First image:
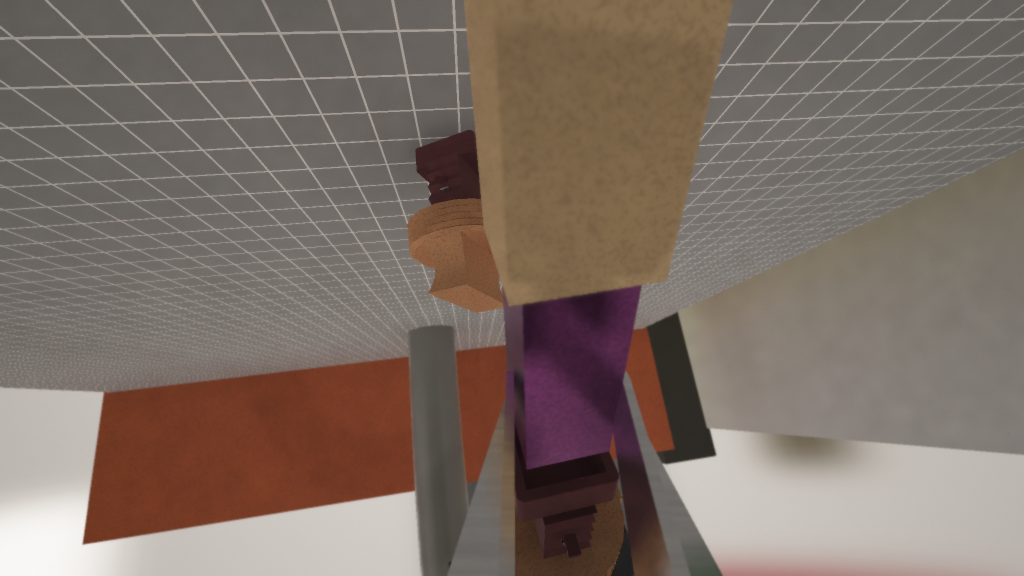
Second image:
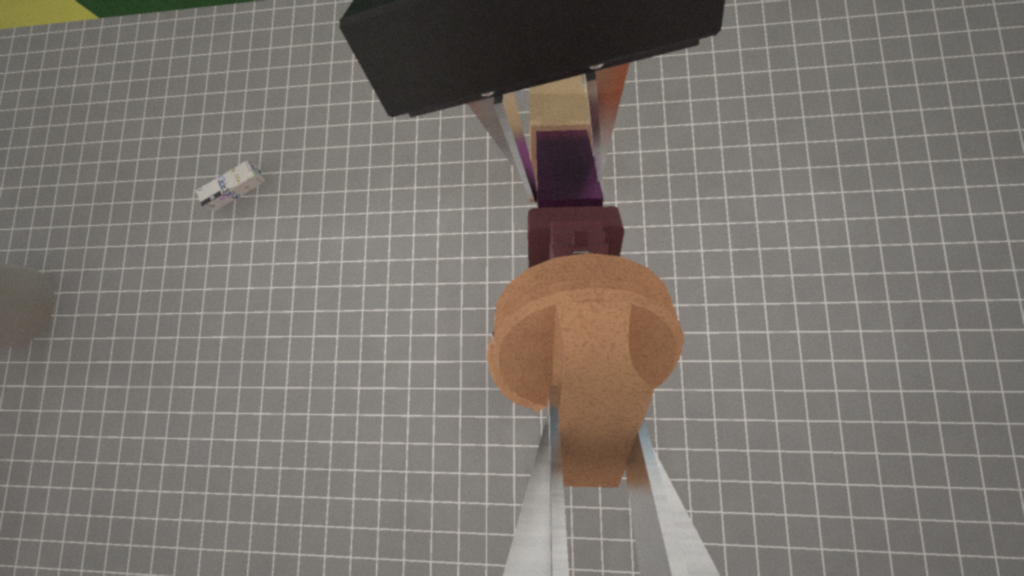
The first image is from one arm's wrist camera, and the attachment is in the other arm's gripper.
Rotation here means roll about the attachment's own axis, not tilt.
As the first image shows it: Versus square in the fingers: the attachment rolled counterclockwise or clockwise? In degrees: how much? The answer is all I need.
0 degrees

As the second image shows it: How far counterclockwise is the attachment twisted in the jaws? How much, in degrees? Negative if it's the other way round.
0

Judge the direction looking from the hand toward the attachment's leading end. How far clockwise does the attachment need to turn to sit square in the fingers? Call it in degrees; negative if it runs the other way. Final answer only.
0
